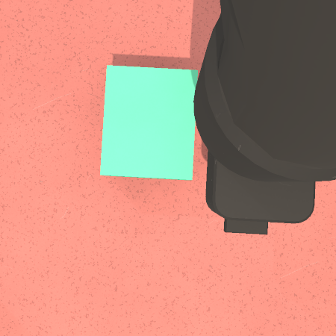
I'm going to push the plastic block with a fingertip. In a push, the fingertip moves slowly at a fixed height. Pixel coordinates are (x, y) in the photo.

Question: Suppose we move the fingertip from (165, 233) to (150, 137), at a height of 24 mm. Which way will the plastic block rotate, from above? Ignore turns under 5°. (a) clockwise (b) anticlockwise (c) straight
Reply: c
